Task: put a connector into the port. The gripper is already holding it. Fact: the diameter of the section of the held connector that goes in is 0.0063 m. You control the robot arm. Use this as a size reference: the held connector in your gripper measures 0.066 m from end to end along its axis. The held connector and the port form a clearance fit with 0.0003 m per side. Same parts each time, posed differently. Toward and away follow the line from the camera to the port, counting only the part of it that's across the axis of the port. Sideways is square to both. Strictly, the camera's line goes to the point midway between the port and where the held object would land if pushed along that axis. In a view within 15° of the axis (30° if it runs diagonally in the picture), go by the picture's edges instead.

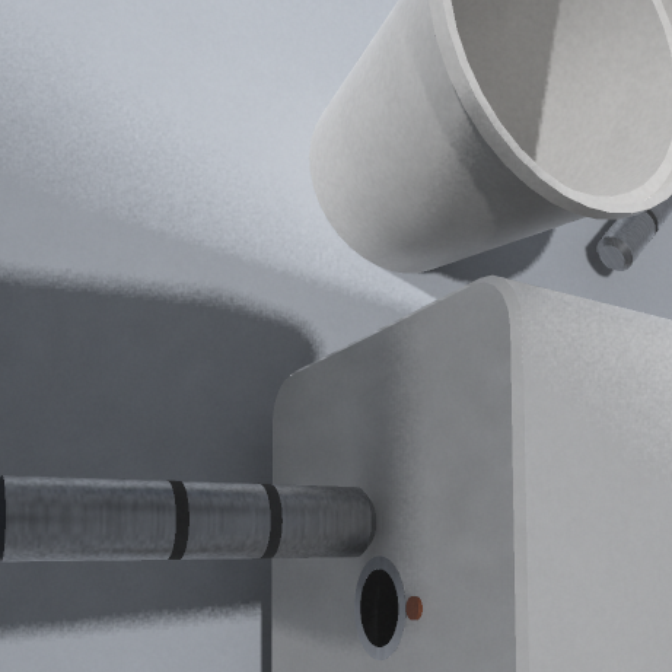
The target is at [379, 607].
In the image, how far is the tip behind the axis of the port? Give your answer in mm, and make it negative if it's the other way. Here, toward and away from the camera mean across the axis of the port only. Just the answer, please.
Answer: +2.2
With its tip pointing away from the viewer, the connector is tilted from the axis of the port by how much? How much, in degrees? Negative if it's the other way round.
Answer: -3
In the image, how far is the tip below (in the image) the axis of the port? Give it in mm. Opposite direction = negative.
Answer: -7.7
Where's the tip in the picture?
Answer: [365, 522]

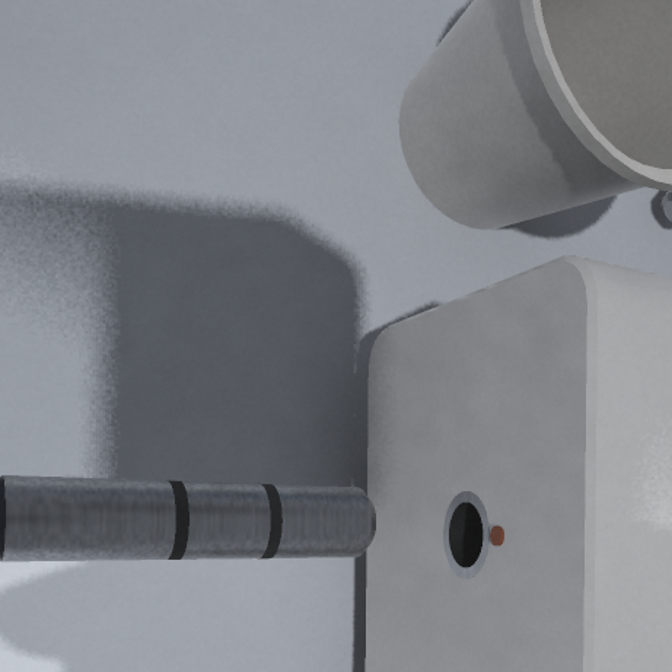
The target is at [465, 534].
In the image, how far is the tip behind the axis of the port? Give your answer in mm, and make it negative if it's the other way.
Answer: -5.6
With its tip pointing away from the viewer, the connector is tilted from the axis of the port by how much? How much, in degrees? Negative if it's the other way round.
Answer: 0
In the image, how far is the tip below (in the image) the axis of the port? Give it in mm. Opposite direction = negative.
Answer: -1.2
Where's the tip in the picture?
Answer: [365, 522]

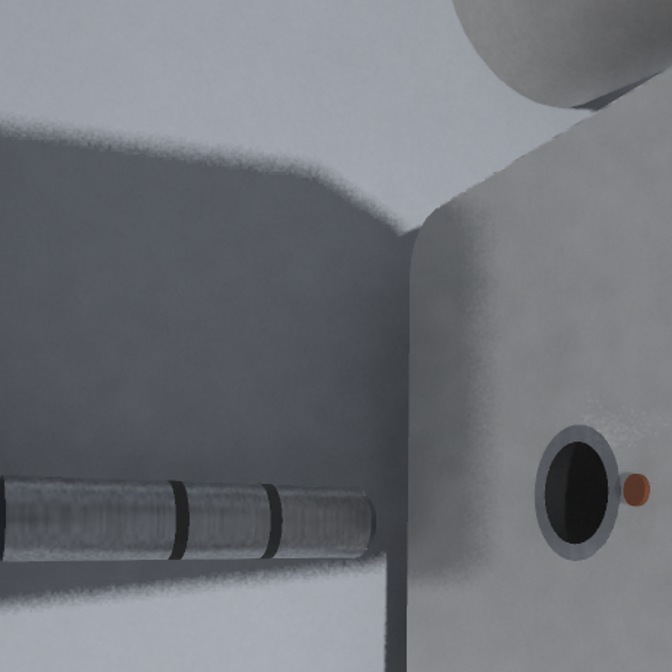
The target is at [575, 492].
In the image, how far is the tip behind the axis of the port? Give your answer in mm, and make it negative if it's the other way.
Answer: +26.6
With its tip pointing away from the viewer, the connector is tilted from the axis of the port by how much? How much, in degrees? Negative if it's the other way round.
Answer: 0
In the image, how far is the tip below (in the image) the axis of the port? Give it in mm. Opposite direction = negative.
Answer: +2.6
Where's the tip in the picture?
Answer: [365, 522]

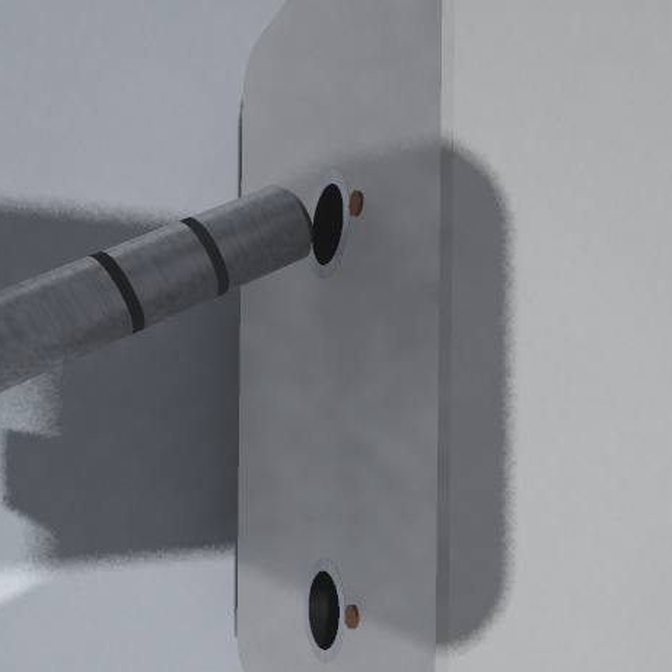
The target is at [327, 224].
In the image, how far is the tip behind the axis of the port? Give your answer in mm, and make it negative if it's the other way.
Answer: 0.0
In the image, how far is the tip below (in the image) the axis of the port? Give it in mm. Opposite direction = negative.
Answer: 0.0
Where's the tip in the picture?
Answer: [297, 218]

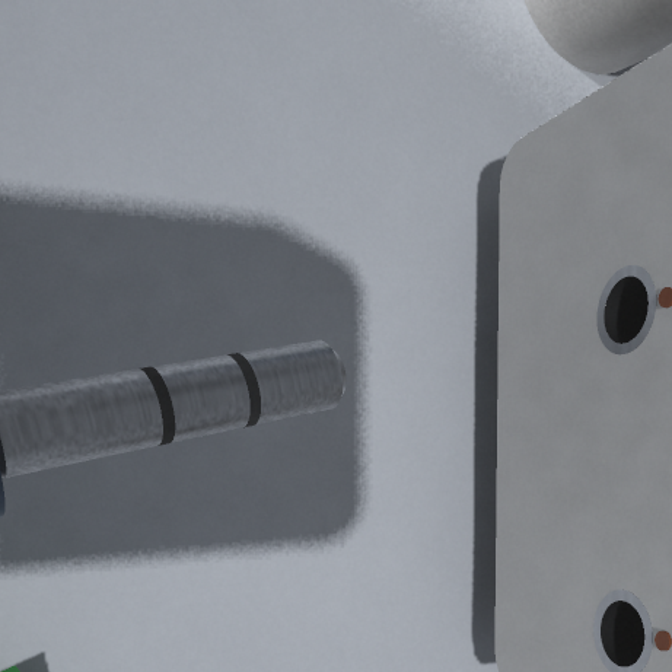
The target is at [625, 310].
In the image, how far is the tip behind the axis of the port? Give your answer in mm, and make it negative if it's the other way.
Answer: +5.0
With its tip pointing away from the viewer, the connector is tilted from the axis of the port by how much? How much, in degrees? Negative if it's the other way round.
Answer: +8
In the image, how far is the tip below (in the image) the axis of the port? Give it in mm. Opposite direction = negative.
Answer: +10.1
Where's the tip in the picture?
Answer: [333, 373]

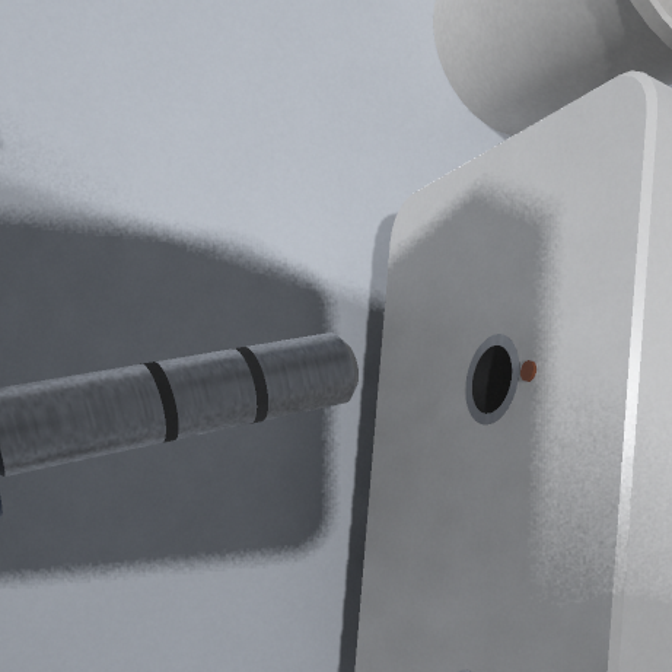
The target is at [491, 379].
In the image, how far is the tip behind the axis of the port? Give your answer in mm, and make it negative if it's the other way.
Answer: -0.5
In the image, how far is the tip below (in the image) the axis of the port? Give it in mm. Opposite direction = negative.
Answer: +1.7
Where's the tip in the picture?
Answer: [346, 366]
